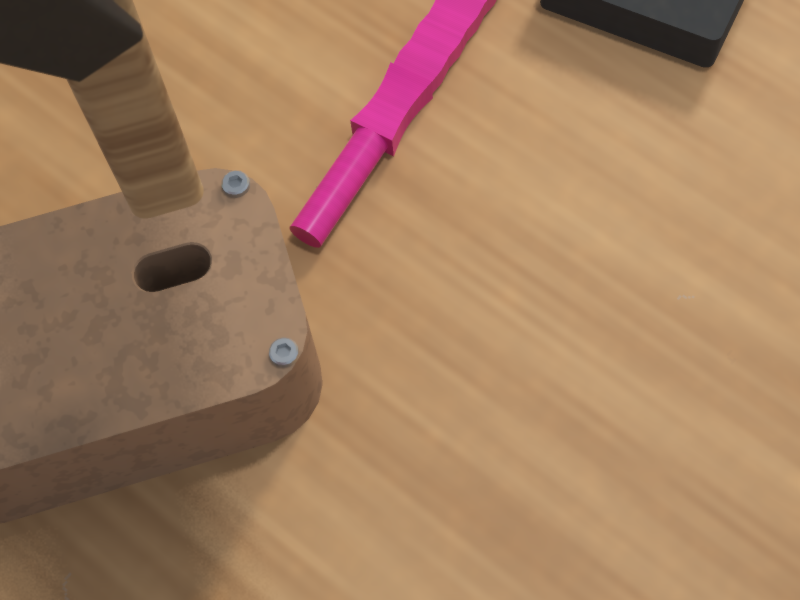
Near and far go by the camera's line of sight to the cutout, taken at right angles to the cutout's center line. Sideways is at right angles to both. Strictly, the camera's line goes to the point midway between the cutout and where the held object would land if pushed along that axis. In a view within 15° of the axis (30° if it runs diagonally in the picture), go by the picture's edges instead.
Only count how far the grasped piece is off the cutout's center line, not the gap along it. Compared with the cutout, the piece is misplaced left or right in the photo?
Right
